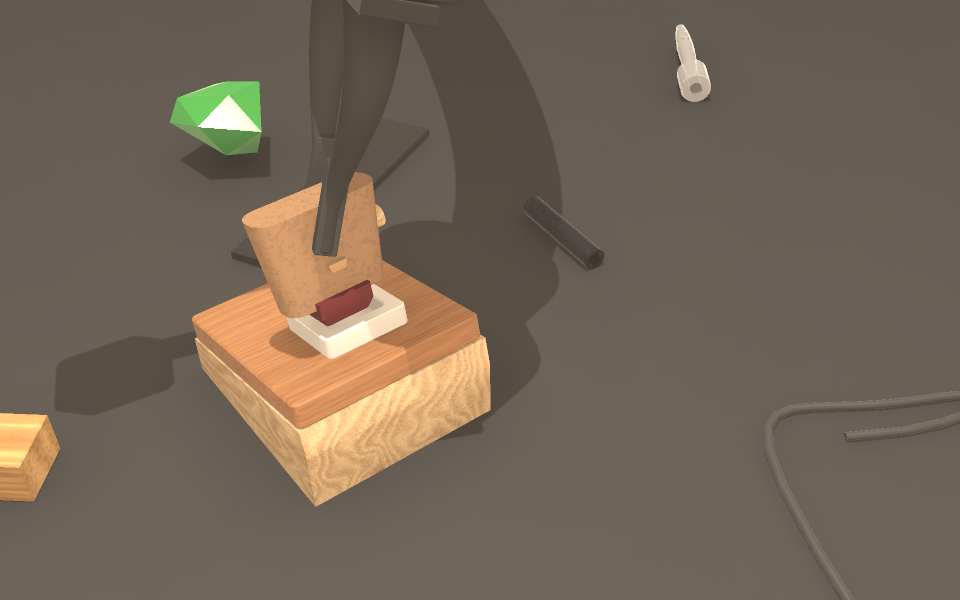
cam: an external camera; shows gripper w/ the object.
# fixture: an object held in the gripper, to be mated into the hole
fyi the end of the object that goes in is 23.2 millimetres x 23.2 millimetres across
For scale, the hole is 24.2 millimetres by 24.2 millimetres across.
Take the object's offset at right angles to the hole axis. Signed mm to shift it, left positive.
-2.9 mm
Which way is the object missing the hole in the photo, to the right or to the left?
It's missing it to the left.
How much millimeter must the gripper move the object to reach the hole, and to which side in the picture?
2.9 mm to the right
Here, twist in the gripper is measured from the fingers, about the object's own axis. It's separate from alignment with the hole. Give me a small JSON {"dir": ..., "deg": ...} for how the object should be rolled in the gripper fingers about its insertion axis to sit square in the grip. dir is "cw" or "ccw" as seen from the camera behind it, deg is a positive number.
{"dir": "cw", "deg": 20.9}
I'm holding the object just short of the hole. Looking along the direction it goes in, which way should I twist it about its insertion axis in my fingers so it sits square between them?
Clockwise
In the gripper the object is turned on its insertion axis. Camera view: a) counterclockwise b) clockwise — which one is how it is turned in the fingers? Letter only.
a
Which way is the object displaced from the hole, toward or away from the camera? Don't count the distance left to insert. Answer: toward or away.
toward
